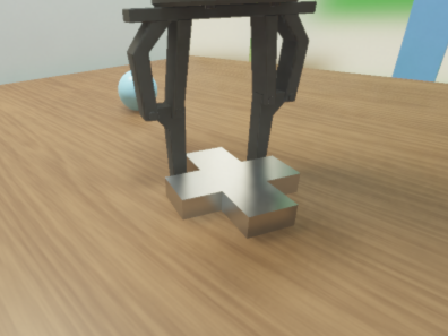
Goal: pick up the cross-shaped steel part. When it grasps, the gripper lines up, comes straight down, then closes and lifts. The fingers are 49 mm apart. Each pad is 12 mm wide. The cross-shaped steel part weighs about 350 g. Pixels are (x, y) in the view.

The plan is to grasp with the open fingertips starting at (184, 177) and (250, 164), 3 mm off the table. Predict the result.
It's held firmly, and lifts cleanly.
